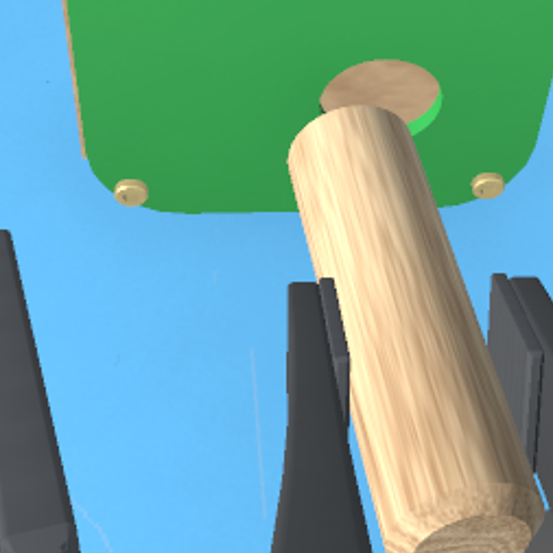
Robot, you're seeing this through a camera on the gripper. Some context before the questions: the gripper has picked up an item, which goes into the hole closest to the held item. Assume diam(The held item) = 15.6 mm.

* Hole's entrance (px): x=380, y=103
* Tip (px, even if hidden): x=346, y=142
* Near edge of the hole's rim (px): x=376, y=60
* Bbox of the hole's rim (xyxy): [319, 59, 442, 143]
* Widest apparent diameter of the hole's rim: 123 px
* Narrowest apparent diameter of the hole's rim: 83 px
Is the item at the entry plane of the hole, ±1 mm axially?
No
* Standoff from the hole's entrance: 7.5 mm
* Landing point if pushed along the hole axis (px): x=342, y=98
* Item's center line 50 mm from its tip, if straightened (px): x=386, y=521
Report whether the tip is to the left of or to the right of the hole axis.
Left
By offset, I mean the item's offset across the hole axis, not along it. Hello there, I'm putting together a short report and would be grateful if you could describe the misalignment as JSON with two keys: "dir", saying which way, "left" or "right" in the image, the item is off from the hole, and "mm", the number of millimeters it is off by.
{"dir": "left", "mm": 4.8}
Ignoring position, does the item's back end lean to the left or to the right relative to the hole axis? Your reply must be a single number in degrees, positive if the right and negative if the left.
+8
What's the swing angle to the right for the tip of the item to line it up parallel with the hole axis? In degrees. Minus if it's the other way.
+8
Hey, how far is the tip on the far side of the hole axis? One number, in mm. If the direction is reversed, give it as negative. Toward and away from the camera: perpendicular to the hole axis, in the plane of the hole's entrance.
-1.7
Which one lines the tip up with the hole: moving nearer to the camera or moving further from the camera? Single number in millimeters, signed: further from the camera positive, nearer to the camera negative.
+1.7
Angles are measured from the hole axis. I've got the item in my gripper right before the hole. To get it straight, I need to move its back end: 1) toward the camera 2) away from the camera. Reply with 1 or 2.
2
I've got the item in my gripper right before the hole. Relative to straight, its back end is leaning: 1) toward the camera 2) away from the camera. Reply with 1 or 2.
1
